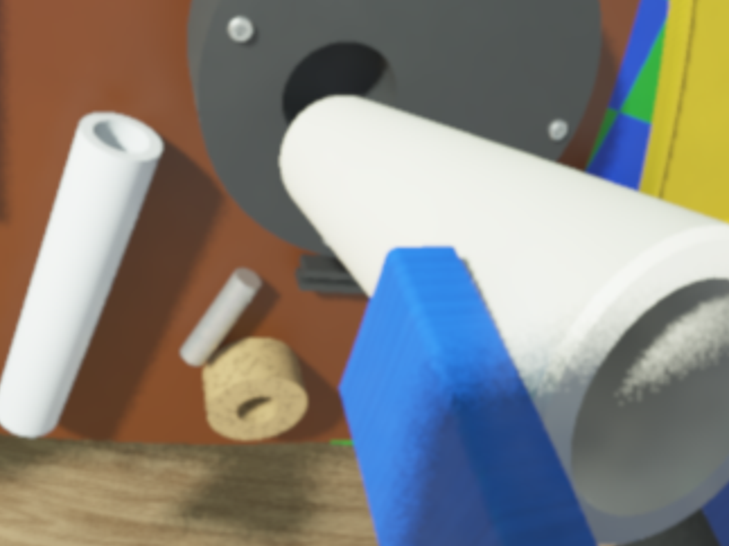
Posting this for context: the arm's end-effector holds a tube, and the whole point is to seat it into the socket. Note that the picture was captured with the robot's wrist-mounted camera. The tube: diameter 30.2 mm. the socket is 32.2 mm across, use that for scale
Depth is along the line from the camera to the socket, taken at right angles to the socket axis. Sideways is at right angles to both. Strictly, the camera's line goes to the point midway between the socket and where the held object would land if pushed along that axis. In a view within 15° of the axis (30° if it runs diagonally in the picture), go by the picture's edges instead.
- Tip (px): (342, 159)
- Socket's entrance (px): (340, 97)
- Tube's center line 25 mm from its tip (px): (370, 178)
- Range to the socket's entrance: 20.5 cm
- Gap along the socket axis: 25 mm
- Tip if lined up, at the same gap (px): (366, 144)
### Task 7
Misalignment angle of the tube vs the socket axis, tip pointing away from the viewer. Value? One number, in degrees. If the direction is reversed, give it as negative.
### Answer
21
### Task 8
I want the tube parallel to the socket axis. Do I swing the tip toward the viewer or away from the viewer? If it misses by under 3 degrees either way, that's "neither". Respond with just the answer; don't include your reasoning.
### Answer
Toward
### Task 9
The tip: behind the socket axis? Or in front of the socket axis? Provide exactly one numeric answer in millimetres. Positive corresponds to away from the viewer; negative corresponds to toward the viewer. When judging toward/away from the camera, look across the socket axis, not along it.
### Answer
0
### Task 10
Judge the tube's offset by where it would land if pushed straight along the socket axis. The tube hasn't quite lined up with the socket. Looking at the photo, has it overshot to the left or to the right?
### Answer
It has overshot to the left.
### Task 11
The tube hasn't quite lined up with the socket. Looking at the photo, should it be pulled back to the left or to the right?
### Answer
It should be pulled back to the right.
